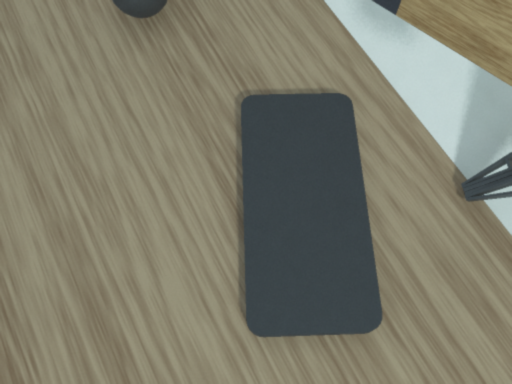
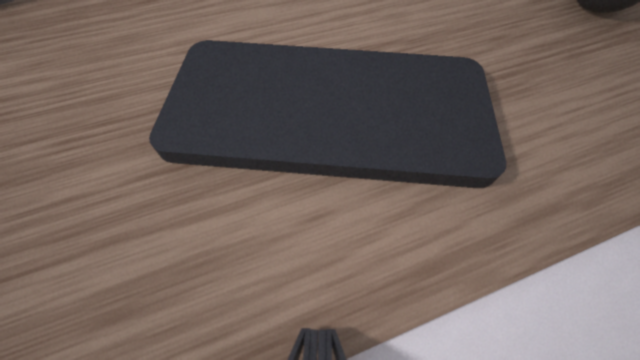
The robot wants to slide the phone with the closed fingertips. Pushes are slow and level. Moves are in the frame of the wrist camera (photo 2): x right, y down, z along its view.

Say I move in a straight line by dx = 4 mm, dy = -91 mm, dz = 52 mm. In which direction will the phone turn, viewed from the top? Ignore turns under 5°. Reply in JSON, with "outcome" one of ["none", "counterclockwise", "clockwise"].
{"outcome": "none"}
